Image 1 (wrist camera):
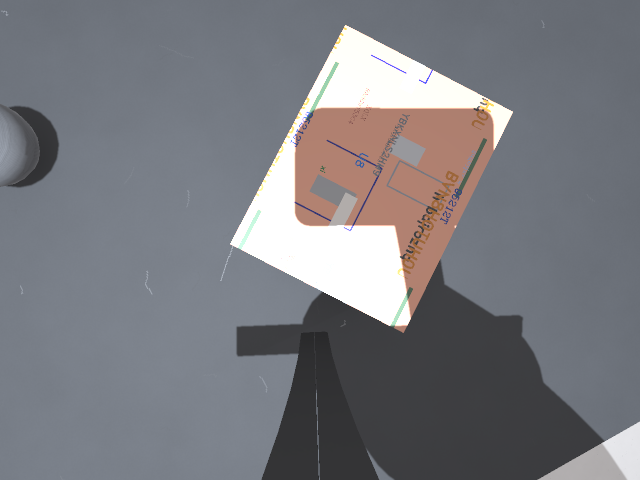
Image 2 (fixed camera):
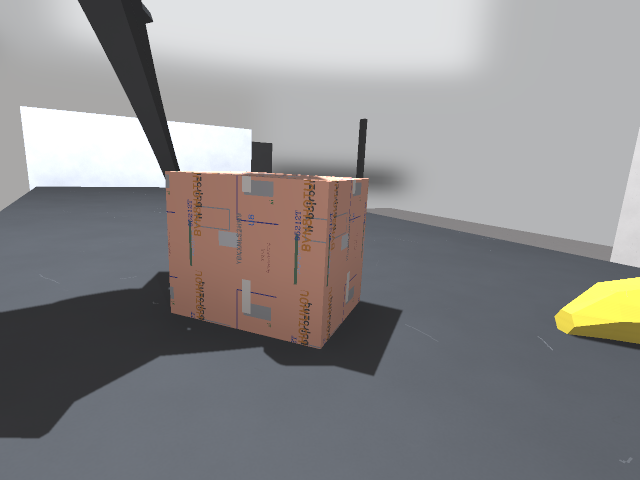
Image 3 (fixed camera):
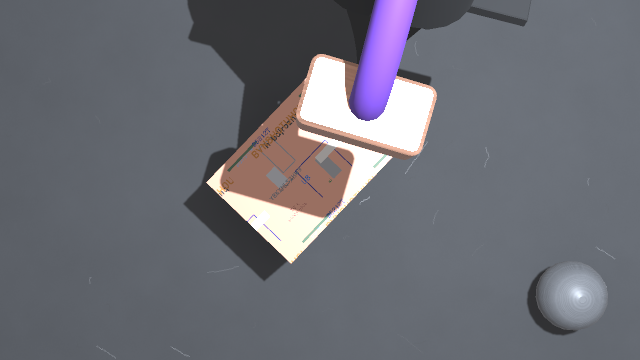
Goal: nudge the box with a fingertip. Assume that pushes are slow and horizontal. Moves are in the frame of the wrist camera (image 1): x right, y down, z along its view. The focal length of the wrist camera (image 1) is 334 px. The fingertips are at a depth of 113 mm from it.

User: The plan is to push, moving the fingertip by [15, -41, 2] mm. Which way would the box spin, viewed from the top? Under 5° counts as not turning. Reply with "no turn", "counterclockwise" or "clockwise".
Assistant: no turn

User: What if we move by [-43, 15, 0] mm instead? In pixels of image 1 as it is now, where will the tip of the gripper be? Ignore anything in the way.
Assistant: [188, 382]

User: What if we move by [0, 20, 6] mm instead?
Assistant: [314, 387]

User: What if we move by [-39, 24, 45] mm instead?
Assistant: [233, 361]

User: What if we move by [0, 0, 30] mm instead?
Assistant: [315, 317]

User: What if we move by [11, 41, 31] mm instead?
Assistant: [340, 412]

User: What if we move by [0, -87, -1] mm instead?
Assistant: [314, 81]

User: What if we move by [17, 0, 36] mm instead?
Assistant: [354, 315]

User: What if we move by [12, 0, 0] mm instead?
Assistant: [348, 338]
